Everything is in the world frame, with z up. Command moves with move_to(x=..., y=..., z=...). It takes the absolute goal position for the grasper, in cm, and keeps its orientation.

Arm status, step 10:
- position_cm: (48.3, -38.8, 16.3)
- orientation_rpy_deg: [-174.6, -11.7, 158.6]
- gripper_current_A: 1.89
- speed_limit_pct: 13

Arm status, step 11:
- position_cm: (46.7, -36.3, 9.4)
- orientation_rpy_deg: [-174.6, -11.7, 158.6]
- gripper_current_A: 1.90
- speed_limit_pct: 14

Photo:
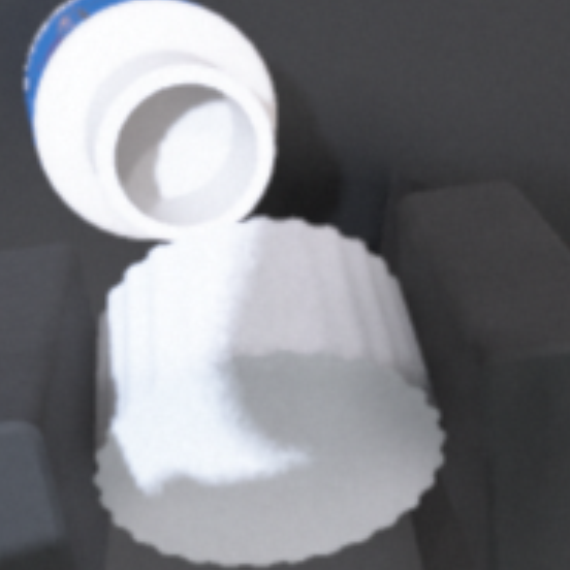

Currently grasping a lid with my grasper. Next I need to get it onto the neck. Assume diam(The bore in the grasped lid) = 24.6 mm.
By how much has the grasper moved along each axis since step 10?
(-1.6, 2.5, -6.9)
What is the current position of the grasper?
(46.7, -36.3, 9.4)
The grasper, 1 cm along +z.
move_to(x=46.7, y=-36.3, z=10.4)
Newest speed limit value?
14%
